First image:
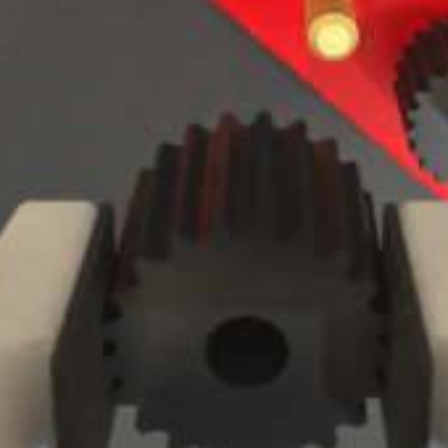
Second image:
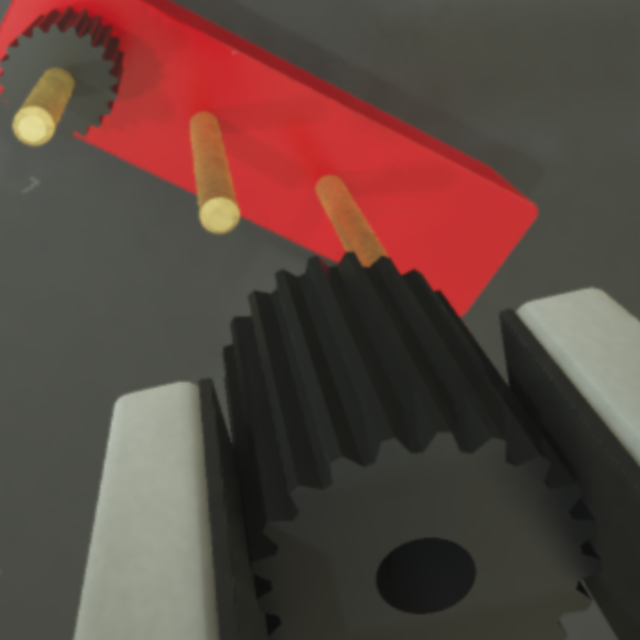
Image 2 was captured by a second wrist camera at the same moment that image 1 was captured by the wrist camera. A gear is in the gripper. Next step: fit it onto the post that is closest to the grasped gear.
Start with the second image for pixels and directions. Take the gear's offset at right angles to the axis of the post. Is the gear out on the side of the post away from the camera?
No

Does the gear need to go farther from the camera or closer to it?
Farther from the camera, by 4.5 mm.

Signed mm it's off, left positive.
-10.6 mm

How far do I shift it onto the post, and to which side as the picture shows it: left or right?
10.6 mm to the left
